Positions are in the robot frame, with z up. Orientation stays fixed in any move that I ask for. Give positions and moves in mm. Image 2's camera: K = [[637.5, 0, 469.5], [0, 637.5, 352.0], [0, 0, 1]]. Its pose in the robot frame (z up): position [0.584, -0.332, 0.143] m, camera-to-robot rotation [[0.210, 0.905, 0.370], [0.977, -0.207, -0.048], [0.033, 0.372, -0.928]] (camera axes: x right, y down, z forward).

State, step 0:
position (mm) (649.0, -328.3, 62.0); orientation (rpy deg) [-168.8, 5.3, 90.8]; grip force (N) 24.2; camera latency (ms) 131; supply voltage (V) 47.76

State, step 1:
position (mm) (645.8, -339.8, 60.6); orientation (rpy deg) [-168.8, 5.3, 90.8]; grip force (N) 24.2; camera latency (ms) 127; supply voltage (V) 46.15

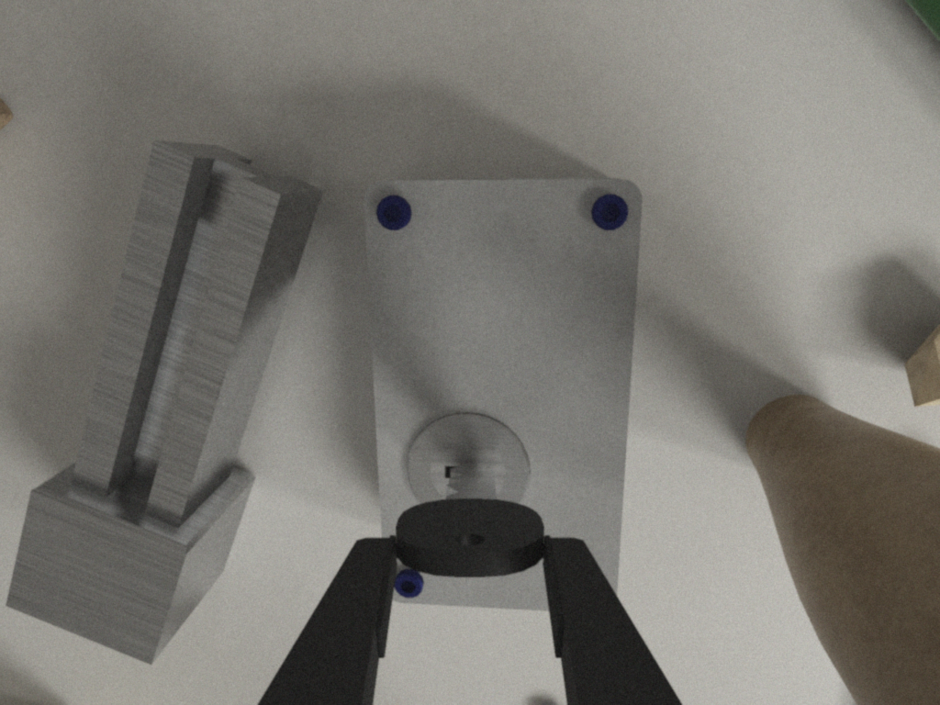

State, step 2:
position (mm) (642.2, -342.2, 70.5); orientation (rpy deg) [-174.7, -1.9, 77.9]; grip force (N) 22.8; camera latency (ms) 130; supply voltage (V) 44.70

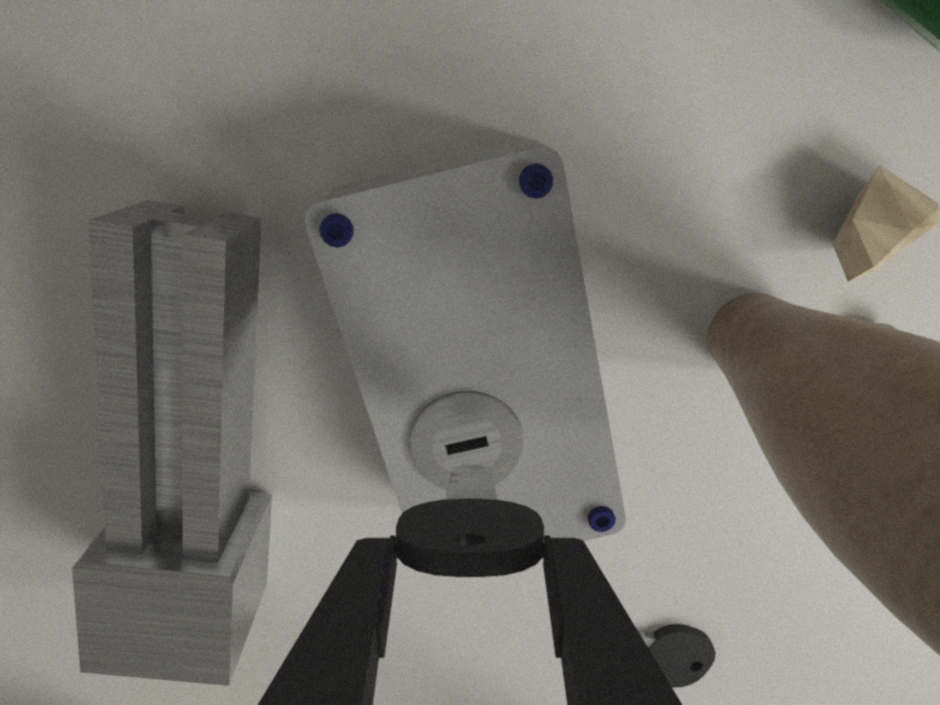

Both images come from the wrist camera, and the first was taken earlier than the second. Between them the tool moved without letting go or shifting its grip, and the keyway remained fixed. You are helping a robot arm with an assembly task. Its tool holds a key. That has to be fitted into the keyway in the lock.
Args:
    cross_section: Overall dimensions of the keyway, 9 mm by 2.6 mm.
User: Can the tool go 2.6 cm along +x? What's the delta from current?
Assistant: (26.0, 0.0, 0.0)
